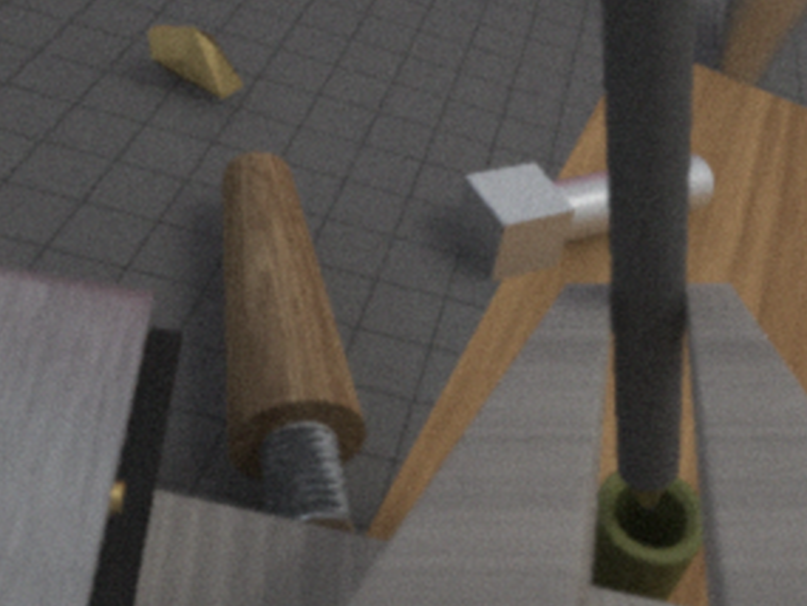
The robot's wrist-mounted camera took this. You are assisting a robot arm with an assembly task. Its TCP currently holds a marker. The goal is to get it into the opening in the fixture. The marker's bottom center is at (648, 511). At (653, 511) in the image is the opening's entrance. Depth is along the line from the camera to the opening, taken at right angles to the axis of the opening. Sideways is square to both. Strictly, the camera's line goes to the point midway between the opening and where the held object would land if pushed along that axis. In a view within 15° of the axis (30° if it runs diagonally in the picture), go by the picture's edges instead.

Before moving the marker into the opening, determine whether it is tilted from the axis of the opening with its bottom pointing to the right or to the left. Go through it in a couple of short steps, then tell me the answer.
Bottom at (648, 511)
50 mm back along its center line: (648, 338)
If it were straight, that would be at (735, 346)
The difference has a component of 79.4 px to the left
At about 5.81 px/mm, that's 79.4 / 5.81 = 13.7 mm
Its top leans asin(13.7 / 50) = 16° that way, so its bottom points to the right
So: right
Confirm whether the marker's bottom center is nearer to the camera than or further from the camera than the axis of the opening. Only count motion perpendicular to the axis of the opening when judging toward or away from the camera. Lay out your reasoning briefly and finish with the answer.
Bottom at (648, 511), opening at (653, 511)
Gap along the axis ≈ 1.9 mm
Pushed straight in, it lands at (645, 516)
Its miss has a component of 8.9 px nearer to the camera
Scale that way ≈ 3.8 px/mm
Offset = 8.9 / 3.8 = 2.3 mm
So: nearer
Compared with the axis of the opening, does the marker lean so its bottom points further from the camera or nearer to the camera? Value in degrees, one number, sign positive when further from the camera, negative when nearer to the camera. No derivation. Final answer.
7
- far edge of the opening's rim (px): (667, 484)
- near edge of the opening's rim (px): (638, 538)
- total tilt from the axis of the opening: 17 degrees
